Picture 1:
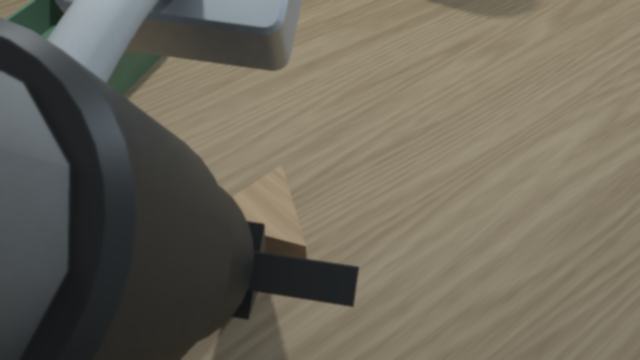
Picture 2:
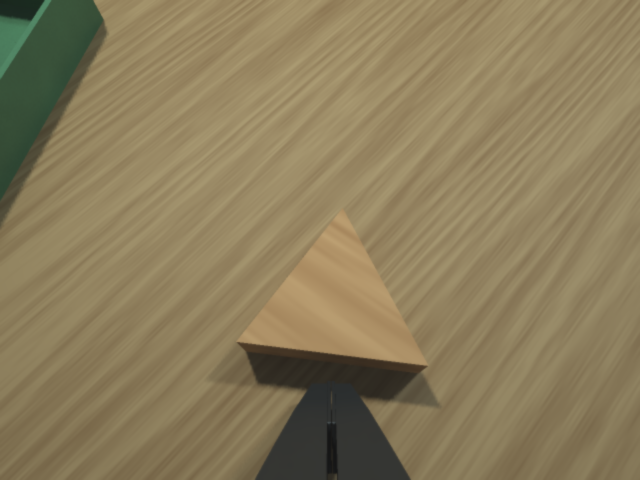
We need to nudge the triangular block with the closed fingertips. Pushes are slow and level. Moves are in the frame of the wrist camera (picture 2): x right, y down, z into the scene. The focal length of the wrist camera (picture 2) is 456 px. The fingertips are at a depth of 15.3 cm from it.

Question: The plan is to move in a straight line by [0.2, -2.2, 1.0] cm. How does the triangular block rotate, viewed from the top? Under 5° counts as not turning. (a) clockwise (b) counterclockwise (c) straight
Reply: c

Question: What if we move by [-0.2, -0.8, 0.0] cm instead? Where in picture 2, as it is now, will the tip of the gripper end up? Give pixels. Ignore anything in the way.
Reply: [325, 380]

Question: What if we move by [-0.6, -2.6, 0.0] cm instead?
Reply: [314, 326]
